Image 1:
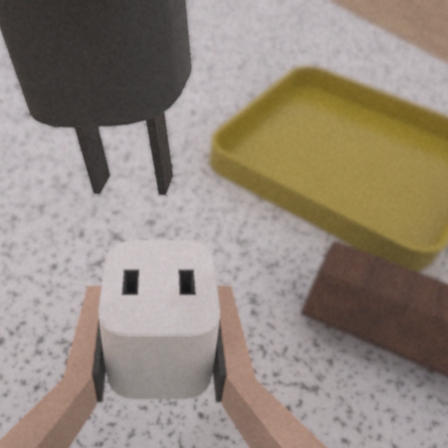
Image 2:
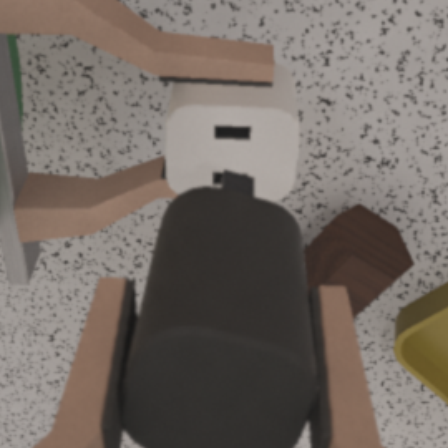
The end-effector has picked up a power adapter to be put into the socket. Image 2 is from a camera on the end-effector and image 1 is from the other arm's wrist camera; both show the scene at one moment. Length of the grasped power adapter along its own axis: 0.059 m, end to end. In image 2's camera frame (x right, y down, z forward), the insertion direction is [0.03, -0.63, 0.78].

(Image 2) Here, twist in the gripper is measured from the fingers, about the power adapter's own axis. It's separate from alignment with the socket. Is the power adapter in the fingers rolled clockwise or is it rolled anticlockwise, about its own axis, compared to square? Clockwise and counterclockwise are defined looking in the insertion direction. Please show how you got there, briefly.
Across its tip, its midline runs from (214, 198) to (244, 206)
Square in the fingers, that would run from (214, 202) to (245, 203)
So it's rolled about 14° clockwise
Final answer: clockwise
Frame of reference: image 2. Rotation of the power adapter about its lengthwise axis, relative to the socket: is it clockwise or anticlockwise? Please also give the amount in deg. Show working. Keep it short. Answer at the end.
Across its tip, its midline runs from (214, 198) to (244, 206)
Matched to the socket, that would run from (214, 201) to (245, 203)
So it's rolled about 14° clockwise
Final answer: 14 degrees clockwise
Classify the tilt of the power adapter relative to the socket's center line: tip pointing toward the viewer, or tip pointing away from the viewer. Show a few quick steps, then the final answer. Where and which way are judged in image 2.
If it were straight, the power adapter would be seen about 36° from end-on
It's seen about 28° from end-on
Its rear end leans 36 - 28 = 8° toward the viewer, so its tip points away from the viewer
Final answer: away
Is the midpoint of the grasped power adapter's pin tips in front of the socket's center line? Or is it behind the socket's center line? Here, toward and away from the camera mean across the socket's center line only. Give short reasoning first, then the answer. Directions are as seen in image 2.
Image 2: tip at (229, 202), socket at (231, 156)
Image 1: tip at (133, 186), socket at (158, 281)
Let g be the gap along the axis, d the offset away from image 2's camera, and s the offset to the right in image 2
s ≈ 0.1 mm
In image 2 it looks 9.4 mm out along the axis: 0.53 g + 0.85 d = 9.4
In image 1 it looks 18.0 mm out along the axis: 0.72 g + 0.7 s = 18.0
Solving: g = 24.9 mm, d = -4.5 mm
Final answer: in front
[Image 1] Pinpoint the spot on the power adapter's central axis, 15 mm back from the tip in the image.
(117, 109)
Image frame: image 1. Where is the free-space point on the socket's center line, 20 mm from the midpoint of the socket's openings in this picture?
(158, 208)
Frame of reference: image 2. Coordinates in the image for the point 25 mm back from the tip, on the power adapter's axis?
(225, 269)
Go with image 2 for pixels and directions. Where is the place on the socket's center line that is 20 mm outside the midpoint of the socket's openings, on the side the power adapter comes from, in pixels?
(229, 206)
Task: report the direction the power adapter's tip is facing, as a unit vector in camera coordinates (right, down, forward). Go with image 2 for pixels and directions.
[0.03, -0.51, 0.86]
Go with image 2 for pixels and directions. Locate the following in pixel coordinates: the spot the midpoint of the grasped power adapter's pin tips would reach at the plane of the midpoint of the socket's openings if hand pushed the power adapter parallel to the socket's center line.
(232, 139)
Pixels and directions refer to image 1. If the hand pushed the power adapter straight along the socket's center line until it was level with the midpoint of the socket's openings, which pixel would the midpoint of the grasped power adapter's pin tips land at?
(138, 281)
